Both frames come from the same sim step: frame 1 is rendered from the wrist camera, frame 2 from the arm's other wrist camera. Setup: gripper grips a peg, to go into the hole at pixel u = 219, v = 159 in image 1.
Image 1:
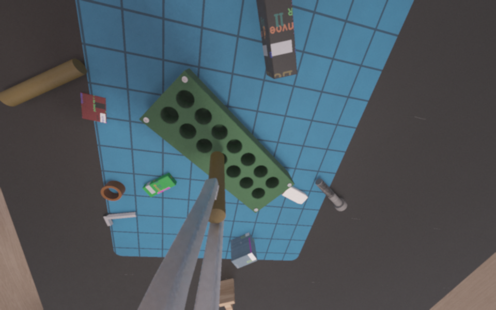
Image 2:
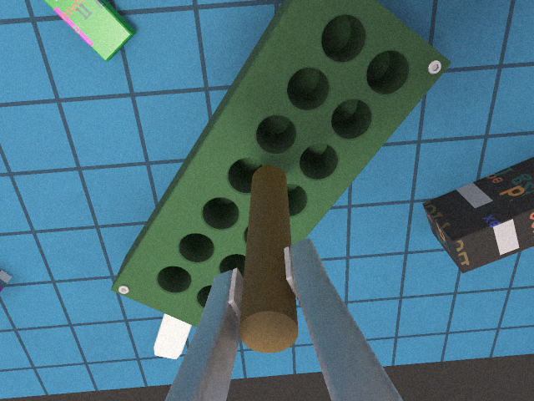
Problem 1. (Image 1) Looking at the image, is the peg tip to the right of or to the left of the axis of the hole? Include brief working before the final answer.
Leading end at (217, 157), hole at (219, 159)
Gap along the axis ≈ 13.6 mm
Pushed straight in, it lands at (217, 151)
Its miss has a component of 2.4 px to the left
Scale that way ≈ 0.88 px/mm
Offset = 2.4 / 0.88 = 2.7 mm
So: Left

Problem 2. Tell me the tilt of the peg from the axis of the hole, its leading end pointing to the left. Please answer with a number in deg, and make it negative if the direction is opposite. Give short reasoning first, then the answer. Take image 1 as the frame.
Leading end at (217, 157)
50 mm back along its center line: (216, 186)
If it were straight, that would be at (215, 184)
The difference has a component of 1.2 px to the right
At about 1.17 px/mm, that's 1.2 / 1.17 = 1.0 mm
Its tail end leans asin(1.0 / 50) = 1° that way, so its leading end points to the left
So: 1

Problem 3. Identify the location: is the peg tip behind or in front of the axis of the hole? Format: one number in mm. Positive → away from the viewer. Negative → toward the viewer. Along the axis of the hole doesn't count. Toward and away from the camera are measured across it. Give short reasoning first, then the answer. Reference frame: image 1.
Image 1: leading end at (217, 157), hole at (219, 159)
Image 2: leading end at (269, 180), hole at (247, 176)
Let g be the gap along the axis, d the offset away from image 1's camera, and s the offset to the right in image 1
s ≈ -2.7 mm
In image 1 it looks -2.4 mm out along the axis: 0.47 g + 0.88 d + 0.01 s = -2.4
In image 2 it looks 9.4 mm across the axis (right is positive): -0.99 d + 0.15 s = 9.4
Solving: g = 13.5 mm, d = -9.9 mm
So: -9.9

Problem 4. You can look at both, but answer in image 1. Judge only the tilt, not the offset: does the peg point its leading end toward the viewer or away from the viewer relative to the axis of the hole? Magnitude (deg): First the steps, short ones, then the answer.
Leading end at (217, 157)
50 mm back along its center line: (216, 186)
If it were straight, that would be at (215, 184)
The difference has a component of 2.7 px away from the viewer
At about 0.95 px/mm, that's 2.7 / 0.95 = 2.8 mm
Its tail end leans asin(2.8 / 50) = 3° that way, so its leading end points toward the viewer
So: Toward, 3°
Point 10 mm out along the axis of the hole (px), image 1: (219, 163)
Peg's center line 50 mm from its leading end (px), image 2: (269, 251)
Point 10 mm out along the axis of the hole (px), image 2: (247, 186)
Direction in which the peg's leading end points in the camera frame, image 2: [0.01, -0.50, 0.87]
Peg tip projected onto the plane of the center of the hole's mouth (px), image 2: (267, 168)

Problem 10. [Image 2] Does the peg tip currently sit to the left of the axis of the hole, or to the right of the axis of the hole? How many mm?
Right, 9.6 mm

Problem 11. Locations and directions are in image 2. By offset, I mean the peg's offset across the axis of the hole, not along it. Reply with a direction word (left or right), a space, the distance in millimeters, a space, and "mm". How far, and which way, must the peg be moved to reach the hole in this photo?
left 9.6 mm

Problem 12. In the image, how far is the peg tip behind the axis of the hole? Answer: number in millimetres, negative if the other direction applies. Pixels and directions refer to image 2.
-3.7

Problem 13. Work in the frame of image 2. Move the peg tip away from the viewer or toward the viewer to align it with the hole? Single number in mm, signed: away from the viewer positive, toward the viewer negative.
3.7

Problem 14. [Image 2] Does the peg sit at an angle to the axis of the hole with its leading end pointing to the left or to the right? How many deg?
Right, 3°

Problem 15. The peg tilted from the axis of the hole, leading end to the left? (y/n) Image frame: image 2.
No
